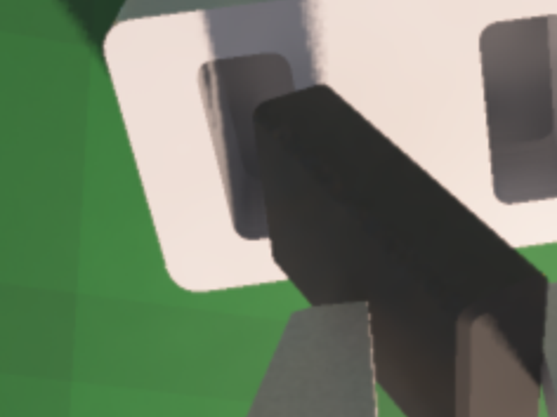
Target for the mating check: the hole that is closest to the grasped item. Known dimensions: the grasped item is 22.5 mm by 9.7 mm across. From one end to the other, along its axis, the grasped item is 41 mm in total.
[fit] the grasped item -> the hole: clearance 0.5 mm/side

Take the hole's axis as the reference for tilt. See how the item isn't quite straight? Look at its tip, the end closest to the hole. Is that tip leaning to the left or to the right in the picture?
Left
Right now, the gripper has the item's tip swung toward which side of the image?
Left
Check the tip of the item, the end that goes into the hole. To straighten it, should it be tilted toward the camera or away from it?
Away from it
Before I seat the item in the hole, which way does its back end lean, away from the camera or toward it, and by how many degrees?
Away from the camera, by 2.7 degrees.
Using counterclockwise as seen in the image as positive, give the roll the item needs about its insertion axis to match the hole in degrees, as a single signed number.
3.1
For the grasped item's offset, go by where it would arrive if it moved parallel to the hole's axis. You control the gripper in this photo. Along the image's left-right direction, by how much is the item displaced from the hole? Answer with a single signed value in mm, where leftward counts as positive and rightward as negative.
-4 mm
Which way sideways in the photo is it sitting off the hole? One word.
right
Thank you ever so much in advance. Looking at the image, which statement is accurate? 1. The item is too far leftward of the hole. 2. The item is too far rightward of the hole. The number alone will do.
2
